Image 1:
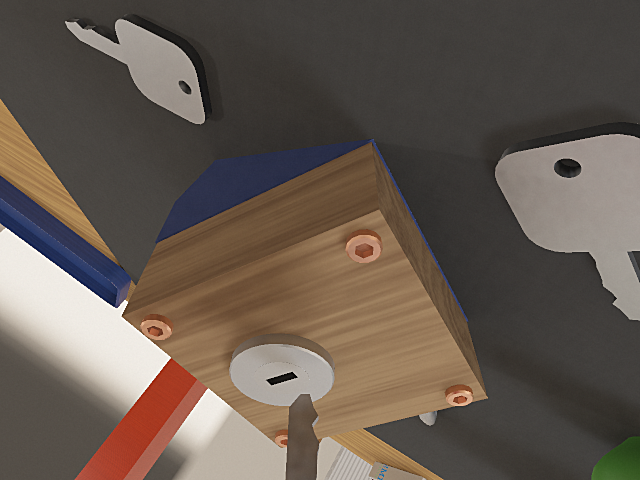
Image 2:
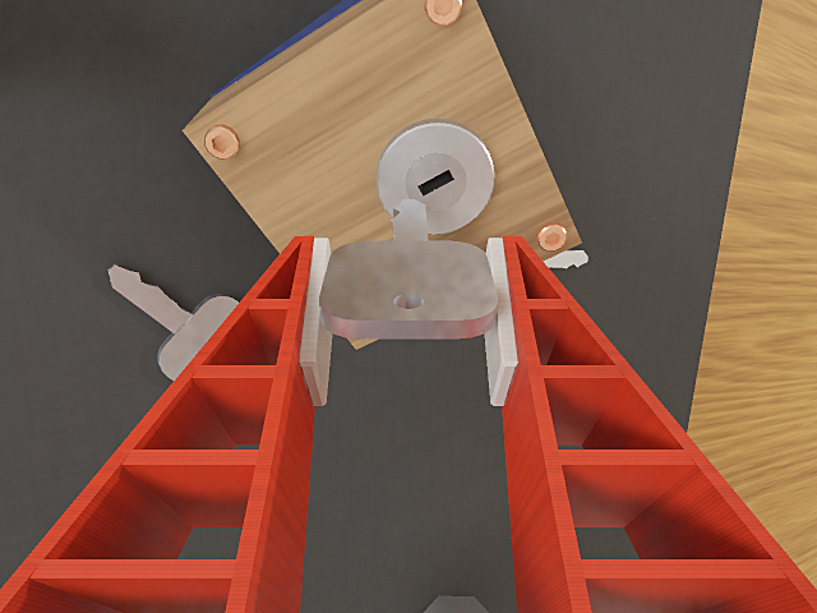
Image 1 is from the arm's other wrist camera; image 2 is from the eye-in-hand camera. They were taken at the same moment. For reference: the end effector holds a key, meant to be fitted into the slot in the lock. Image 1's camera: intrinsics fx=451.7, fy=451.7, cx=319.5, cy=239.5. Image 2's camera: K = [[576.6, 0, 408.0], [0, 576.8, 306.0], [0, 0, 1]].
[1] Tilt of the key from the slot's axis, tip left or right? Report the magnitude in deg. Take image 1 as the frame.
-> Left, 2 deg
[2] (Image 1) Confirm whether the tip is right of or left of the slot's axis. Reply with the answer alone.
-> Right
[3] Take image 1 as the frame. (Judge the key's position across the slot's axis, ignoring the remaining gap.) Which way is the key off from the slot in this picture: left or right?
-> right
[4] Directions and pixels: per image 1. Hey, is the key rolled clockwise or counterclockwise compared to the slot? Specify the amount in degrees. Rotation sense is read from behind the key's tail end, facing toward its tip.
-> Clockwise, 29 deg
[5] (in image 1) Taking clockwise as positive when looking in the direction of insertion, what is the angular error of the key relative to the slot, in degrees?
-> 29°
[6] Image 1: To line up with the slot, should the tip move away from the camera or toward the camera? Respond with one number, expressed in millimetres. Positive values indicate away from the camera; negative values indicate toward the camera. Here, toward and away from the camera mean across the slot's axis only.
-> 2
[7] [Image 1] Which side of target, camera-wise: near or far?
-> Near.
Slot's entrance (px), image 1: [281, 378]
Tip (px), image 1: [305, 396]
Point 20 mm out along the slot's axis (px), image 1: [270, 469]
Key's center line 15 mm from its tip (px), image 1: [303, 469]
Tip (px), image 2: [408, 203]
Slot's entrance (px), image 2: [435, 182]
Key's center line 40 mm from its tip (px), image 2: [408, 309]
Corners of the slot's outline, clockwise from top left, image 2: [417, 186], [448, 169], [454, 179], [423, 196]
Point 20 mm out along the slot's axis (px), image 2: [444, 227]
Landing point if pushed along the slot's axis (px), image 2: [407, 192]
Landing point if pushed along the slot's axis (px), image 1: [306, 374]
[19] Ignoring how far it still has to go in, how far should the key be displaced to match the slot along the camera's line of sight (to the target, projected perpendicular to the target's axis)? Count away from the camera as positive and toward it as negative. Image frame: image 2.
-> -1 mm
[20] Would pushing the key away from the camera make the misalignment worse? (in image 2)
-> Yes
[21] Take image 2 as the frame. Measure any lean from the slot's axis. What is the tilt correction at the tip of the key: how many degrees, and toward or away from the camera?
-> 4° toward the camera
